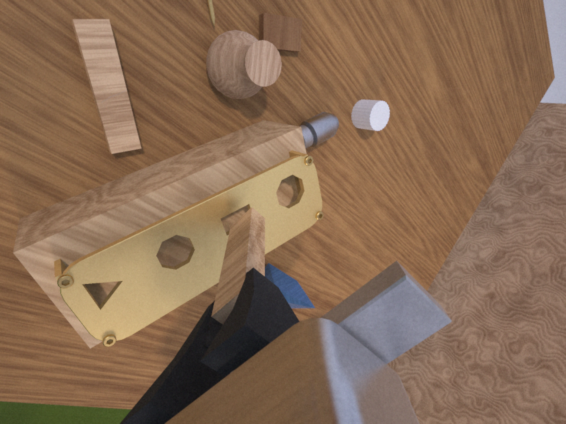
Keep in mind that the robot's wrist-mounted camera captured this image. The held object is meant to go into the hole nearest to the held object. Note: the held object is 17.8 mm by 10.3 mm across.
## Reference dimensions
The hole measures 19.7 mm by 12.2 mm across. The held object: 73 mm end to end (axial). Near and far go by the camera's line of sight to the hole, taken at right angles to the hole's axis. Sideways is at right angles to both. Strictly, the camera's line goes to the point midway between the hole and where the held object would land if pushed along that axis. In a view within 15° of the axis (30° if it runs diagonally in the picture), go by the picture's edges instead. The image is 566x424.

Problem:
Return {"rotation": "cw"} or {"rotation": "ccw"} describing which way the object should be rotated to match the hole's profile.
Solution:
{"rotation": "cw"}
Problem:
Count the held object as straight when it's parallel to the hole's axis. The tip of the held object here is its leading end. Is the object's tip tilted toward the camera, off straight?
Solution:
No.
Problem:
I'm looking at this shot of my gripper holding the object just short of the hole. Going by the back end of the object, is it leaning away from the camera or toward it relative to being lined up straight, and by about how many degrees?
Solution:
Toward the camera, 21°
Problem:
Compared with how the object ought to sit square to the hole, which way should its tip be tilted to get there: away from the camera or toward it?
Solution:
Toward it
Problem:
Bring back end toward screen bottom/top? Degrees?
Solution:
Toward screen top, 24°
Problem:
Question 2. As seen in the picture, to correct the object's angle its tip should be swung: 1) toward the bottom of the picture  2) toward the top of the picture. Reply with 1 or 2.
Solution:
1
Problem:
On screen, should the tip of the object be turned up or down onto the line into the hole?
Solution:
down
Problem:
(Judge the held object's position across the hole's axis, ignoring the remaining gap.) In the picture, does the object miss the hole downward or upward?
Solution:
It misses upward in the picture.
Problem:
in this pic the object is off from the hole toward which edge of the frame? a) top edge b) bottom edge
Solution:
a
